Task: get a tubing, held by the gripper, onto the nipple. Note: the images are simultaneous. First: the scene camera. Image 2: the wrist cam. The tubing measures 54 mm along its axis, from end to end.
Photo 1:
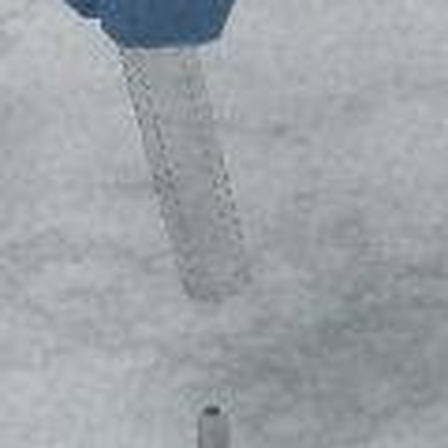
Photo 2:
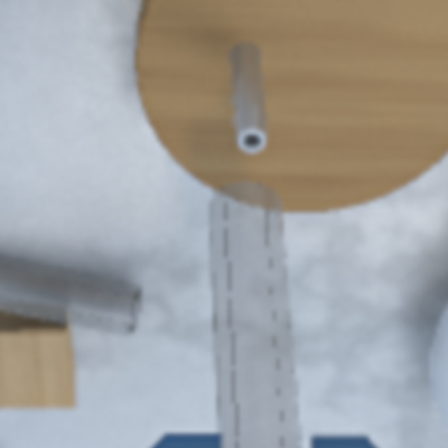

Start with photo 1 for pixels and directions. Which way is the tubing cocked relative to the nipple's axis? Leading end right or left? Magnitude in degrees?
right, 8 degrees
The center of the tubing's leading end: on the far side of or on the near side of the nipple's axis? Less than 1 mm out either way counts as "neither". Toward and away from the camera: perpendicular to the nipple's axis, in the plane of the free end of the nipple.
far side
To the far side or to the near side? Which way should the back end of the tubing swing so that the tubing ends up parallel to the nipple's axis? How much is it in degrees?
far side, 4 degrees
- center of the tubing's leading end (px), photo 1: (217, 282)
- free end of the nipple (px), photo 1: (212, 411)
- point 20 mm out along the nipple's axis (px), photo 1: (200, 271)
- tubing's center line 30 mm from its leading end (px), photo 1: (163, 70)
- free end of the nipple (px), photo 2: (252, 140)
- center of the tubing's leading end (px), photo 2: (244, 206)
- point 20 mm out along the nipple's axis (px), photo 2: (259, 238)
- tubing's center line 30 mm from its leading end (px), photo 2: (257, 409)
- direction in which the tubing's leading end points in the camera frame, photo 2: [-0.05, -0.85, 0.52]
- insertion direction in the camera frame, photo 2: [-0.05, -0.76, 0.65]
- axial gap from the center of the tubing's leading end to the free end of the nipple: 17 mm
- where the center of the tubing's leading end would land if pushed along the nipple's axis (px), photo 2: (239, 123)
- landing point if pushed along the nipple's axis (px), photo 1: (226, 400)
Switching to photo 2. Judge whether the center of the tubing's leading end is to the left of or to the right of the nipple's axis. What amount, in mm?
left, 1 mm
